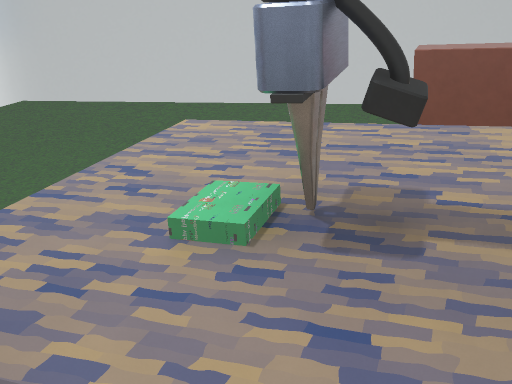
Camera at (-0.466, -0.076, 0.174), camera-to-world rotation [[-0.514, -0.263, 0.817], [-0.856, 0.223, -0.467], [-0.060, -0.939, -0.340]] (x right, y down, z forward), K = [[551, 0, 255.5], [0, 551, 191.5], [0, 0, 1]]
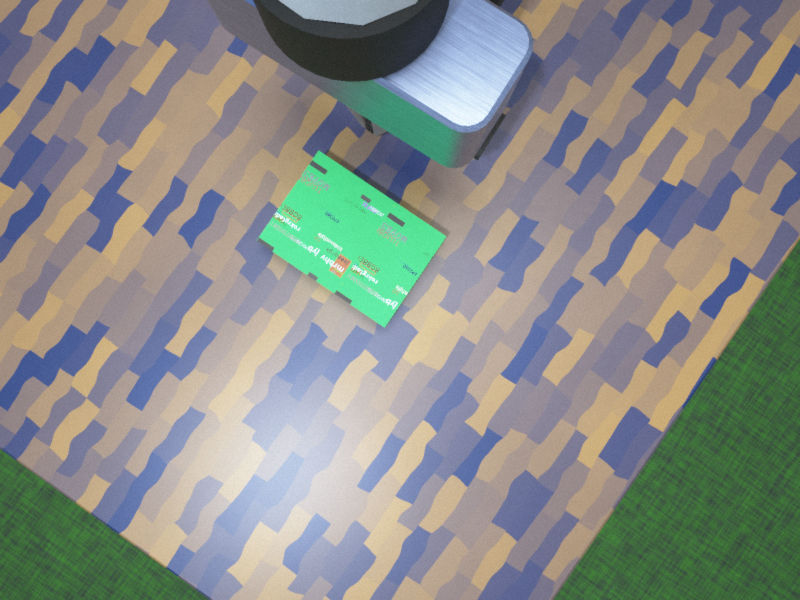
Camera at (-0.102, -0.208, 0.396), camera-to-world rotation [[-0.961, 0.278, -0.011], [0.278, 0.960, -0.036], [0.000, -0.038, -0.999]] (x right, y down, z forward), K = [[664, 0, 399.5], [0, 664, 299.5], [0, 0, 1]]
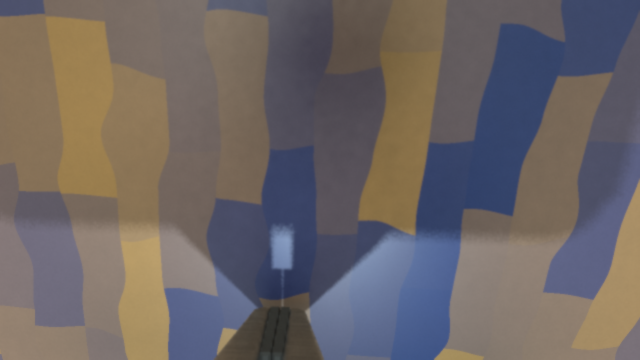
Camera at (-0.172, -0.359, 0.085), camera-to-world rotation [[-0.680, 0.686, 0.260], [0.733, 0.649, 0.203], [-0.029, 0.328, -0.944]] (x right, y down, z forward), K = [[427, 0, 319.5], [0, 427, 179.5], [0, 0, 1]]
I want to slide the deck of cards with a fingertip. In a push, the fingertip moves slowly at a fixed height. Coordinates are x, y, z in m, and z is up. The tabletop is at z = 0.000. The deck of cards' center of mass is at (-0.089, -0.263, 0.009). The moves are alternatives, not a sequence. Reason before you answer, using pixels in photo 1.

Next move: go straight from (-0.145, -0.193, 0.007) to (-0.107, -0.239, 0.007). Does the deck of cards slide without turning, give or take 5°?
Center of mass: (228, 209)
Path: (176, 260) to (211, 225)
Looking along the push, its line passes 0.002 m left of the center of mass.
That leaves almost no lever to turn it.
Answer: Yes.

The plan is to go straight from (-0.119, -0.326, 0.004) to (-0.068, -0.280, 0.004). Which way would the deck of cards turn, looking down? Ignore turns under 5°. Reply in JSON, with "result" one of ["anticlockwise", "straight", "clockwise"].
Center of mass: (228, 209)
Path: (311, 207) to (233, 203)
Looking along the push, its line passes 0.026 m right of the center of mass.
Pushing on the right turns it counterclockwise.
Answer: {"result": "anticlockwise"}

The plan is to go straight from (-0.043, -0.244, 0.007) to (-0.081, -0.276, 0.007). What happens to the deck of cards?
Center of mass: (228, 209)
Path: (183, 201) to (236, 205)
Looking along the push, its line passes 0.015 m left of the center of mass.
Pushing on the left turns it clockwise.
Answer: It slides, and turns clockwise by about 15° (seen from above).
